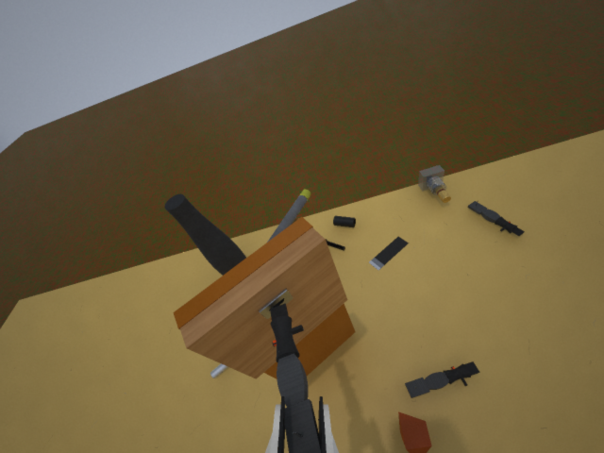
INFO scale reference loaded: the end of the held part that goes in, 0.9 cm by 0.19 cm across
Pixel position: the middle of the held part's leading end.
(278, 306)
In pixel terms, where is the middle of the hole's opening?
(277, 305)
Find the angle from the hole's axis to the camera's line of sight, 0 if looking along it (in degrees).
59 degrees
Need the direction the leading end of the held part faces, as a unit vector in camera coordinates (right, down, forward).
[-0.23, -0.63, 0.74]
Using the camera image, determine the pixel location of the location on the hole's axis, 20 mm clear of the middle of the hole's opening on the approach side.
(297, 334)
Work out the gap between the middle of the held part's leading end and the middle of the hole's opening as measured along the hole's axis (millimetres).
1.6 mm
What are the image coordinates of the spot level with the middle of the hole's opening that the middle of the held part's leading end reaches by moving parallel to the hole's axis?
(276, 304)
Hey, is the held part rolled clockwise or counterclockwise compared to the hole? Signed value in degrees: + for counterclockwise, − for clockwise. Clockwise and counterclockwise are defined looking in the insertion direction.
-2
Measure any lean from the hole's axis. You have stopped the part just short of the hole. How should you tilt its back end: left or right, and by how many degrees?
Right, 20°
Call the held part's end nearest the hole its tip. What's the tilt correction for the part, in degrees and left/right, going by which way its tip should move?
20° left
